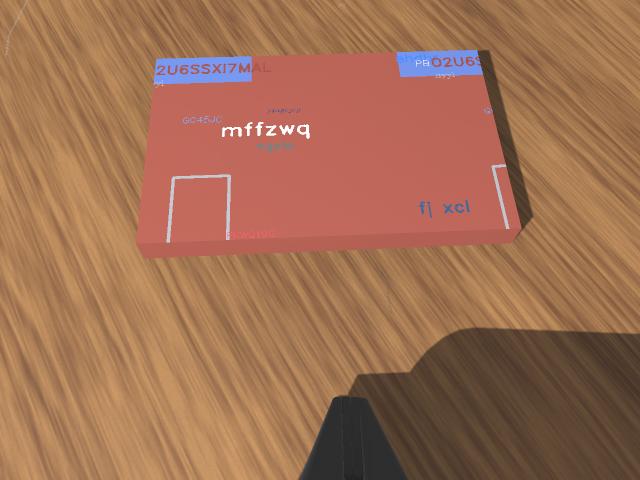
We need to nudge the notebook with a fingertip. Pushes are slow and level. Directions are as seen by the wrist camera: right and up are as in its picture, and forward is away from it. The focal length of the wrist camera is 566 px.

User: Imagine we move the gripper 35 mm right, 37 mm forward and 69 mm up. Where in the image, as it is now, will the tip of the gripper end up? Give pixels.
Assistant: (442, 182)

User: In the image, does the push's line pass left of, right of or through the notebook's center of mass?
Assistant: Right of it

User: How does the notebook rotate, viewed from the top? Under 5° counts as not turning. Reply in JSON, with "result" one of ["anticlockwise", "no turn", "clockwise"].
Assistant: {"result": "anticlockwise"}
